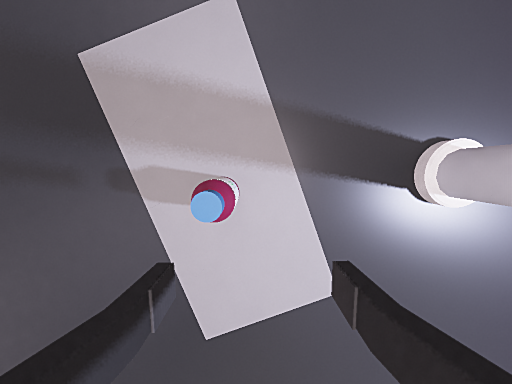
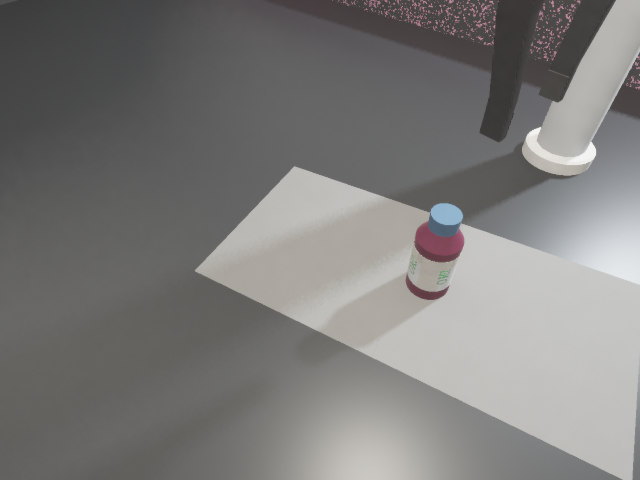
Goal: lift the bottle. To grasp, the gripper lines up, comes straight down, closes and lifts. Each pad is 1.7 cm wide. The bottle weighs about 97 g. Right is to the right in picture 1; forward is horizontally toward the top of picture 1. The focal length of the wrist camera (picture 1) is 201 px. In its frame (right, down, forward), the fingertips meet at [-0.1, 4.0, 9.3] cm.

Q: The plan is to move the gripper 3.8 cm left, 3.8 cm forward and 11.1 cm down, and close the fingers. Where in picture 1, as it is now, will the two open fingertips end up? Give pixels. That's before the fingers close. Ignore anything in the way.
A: [177, 181] and [251, 180]

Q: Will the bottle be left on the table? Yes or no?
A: Yes
